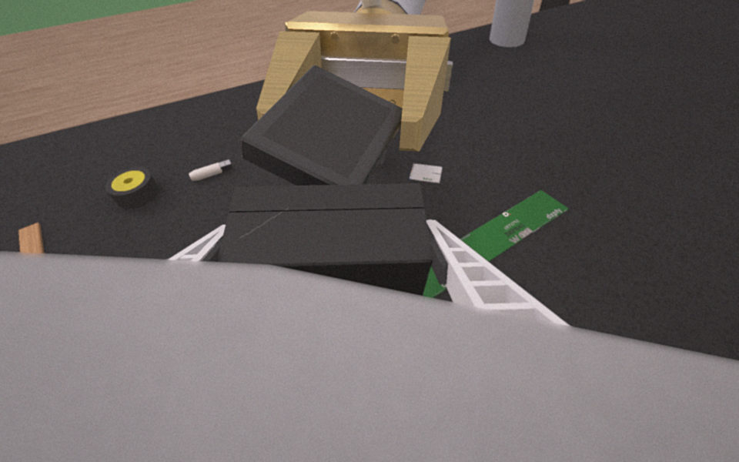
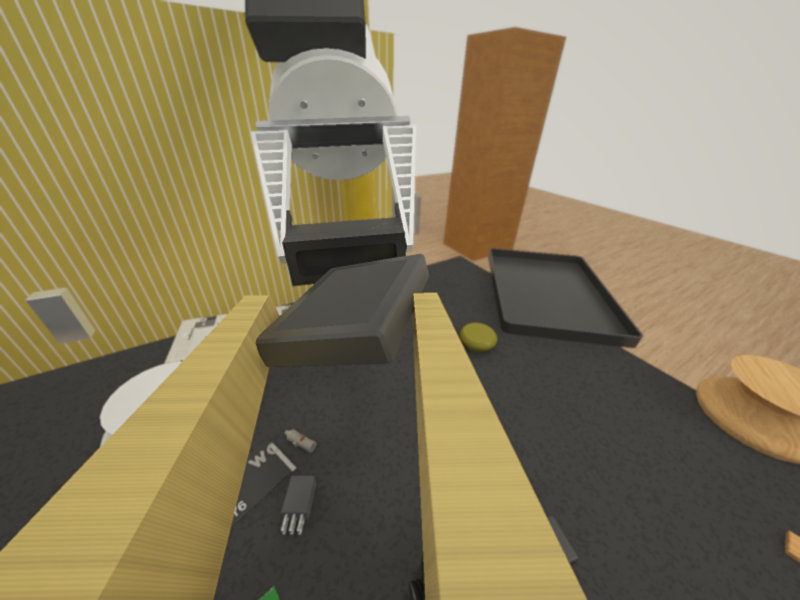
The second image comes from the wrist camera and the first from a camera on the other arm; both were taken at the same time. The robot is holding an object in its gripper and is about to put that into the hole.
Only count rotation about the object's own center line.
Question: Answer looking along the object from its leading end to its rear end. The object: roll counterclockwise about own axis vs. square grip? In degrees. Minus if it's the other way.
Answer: -16
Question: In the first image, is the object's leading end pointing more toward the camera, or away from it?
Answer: toward
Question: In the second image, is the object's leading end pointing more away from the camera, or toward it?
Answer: away
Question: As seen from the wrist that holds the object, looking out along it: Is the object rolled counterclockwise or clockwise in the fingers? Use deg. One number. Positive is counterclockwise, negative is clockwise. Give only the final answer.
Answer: 16
